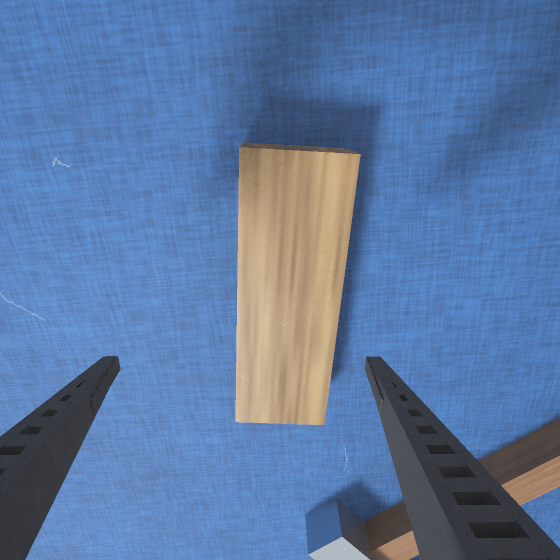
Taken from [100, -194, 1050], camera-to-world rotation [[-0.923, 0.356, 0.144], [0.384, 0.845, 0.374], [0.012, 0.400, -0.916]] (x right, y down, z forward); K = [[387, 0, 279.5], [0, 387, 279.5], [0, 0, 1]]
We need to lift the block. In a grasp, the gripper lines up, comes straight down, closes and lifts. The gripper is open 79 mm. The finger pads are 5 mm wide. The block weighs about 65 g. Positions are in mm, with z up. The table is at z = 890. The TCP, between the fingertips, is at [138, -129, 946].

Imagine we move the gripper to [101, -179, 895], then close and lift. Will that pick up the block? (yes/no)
yes

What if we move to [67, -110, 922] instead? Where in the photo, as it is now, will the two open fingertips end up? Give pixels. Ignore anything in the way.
[337, 300] and [548, 300]

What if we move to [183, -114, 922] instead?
[66, 392] and [259, 392]

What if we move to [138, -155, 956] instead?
[57, 313] and [345, 314]

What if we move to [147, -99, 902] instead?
[174, 360] and [346, 360]

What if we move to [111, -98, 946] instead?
[238, 408] and [467, 408]

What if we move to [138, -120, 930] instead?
[150, 355] and [363, 355]
